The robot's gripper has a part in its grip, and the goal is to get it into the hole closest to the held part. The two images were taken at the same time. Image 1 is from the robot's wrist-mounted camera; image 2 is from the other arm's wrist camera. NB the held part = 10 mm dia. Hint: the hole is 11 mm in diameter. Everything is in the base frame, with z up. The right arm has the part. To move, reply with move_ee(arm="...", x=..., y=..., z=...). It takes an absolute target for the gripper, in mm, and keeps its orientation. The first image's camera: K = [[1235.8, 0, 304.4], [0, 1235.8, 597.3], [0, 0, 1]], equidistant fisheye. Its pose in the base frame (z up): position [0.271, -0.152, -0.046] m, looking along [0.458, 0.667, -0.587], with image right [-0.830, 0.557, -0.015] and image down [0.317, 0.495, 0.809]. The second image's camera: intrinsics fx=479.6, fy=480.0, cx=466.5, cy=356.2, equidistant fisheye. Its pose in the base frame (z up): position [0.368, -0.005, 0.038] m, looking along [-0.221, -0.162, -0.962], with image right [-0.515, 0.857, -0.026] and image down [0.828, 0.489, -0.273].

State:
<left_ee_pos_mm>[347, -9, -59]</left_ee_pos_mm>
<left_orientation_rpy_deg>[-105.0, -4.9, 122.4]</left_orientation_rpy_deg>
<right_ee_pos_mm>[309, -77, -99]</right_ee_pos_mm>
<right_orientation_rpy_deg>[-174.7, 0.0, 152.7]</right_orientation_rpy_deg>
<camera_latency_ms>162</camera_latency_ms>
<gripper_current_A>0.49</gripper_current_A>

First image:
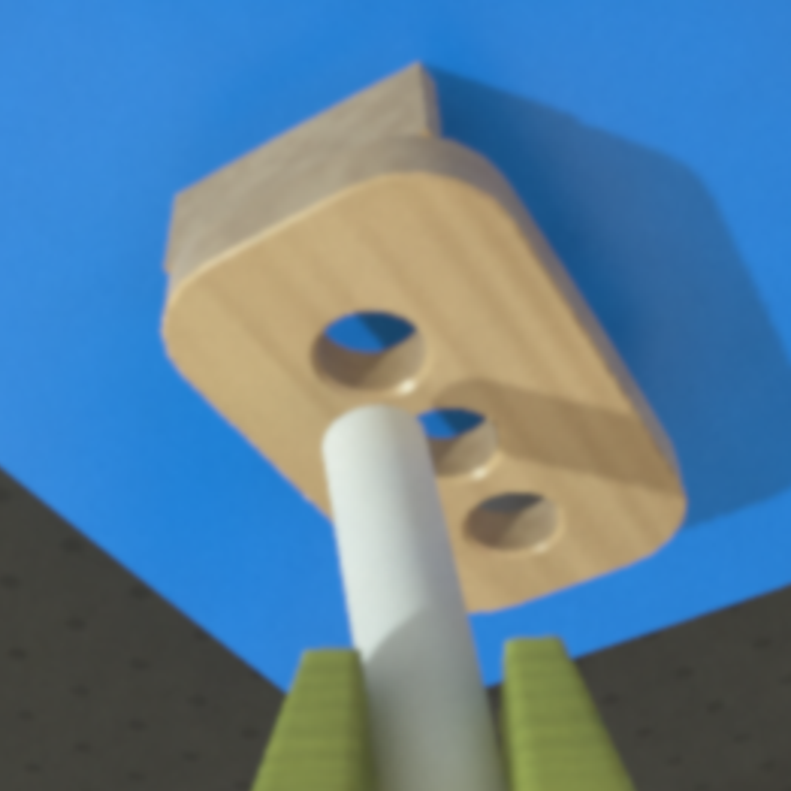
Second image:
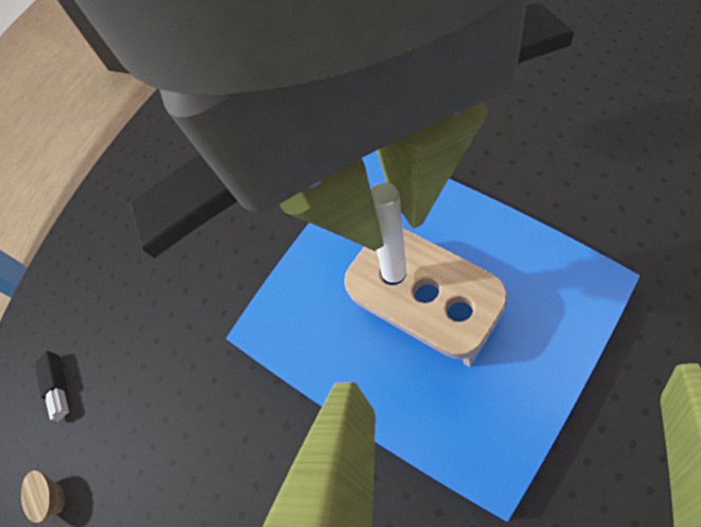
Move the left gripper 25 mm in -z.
move_ee(arm="left", x=347, y=-9, z=-84)
